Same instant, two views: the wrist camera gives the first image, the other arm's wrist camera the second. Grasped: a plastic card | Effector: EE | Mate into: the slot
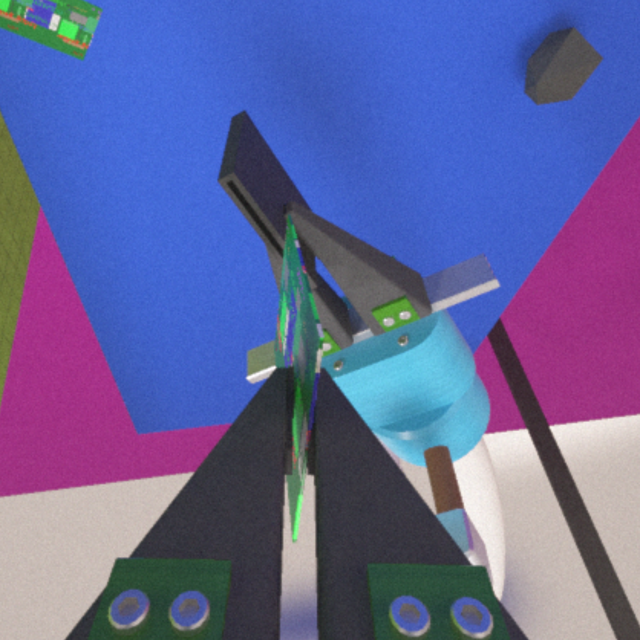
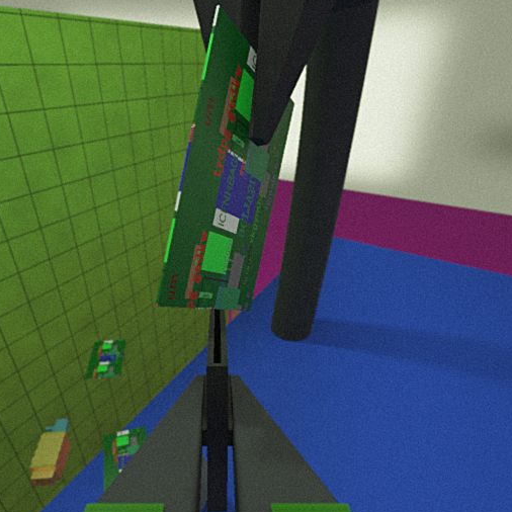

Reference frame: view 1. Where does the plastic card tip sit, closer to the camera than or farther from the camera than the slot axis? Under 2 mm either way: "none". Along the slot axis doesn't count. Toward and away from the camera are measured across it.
farther

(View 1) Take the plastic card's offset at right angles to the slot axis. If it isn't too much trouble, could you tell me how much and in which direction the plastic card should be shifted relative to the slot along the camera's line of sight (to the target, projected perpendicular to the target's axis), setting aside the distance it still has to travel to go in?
12 mm toward the camera

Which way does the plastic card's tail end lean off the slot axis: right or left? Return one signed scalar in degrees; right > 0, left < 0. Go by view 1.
4

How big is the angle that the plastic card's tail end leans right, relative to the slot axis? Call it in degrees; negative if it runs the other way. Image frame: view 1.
4

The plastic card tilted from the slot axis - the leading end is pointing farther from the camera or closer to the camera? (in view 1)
farther

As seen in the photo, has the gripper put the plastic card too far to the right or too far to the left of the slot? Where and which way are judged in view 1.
It has put it too far to the right.

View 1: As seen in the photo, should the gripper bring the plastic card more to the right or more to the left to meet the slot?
It should bring it more to the left.

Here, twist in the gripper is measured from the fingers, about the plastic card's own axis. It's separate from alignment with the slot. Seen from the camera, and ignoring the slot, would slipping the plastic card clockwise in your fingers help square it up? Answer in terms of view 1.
No

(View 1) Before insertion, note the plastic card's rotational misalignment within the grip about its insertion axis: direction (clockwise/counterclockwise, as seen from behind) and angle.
Clockwise, 6°

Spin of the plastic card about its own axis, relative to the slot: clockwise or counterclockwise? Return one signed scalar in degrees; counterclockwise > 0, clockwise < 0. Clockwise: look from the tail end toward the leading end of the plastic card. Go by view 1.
-37

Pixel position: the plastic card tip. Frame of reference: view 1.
(281, 284)

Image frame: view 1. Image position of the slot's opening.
(270, 237)

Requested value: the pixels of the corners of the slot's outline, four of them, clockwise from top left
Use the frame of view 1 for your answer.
(225, 183), (231, 179), (309, 285), (304, 287)

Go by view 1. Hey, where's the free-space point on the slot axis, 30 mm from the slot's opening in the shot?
(267, 290)

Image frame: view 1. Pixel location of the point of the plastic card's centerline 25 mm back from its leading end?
(286, 316)

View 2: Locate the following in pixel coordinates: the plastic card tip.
(210, 308)

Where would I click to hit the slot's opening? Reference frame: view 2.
(217, 330)

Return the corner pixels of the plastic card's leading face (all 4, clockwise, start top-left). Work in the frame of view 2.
(158, 305), (246, 310), (248, 311), (160, 306)

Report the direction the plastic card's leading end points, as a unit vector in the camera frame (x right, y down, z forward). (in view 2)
[-0.21, 0.98, 0.04]

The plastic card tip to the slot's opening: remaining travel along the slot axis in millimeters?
13 mm

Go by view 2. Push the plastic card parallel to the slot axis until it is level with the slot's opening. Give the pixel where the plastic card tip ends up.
(210, 343)

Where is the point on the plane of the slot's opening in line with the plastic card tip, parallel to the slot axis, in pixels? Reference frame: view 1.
(282, 262)
